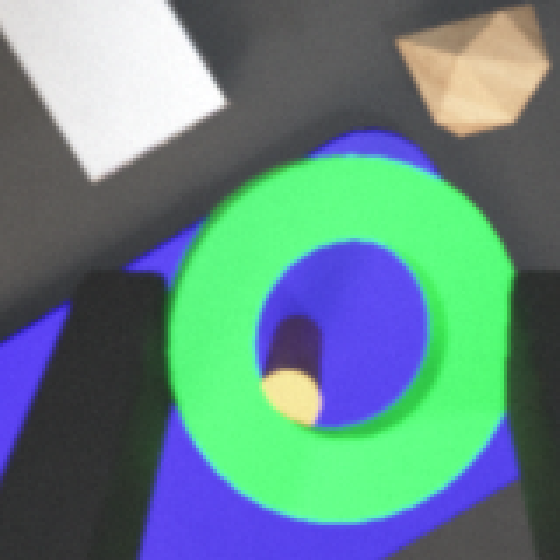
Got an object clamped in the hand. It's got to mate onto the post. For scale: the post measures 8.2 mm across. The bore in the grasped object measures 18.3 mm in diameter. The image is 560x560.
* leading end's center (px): (337, 330)
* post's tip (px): (288, 402)
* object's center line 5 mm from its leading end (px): (352, 339)
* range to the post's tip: 16.8 cm
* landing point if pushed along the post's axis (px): (337, 265)
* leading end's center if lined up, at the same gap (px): (270, 514)
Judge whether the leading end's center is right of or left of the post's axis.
right
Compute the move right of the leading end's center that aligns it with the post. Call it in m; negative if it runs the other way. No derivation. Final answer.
-0.006
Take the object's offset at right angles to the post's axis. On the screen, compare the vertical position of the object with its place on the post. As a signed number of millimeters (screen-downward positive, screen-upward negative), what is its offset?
-18 mm
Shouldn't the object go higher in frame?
No
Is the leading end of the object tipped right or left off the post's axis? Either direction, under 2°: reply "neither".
left
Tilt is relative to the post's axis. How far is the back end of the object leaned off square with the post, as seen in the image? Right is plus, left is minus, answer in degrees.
16°
